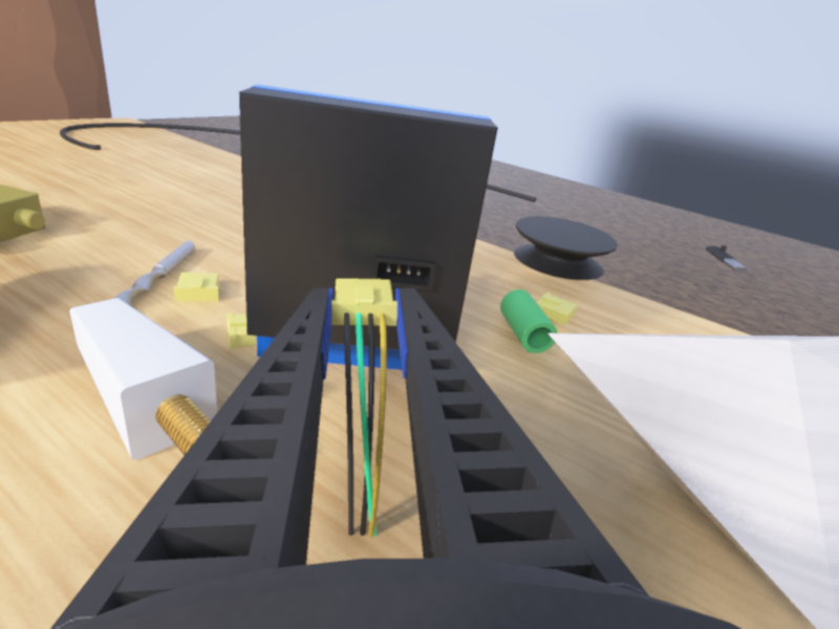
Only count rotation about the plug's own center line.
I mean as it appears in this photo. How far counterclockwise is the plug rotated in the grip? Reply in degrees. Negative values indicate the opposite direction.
-2

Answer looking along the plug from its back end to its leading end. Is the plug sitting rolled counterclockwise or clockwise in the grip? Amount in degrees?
2° clockwise
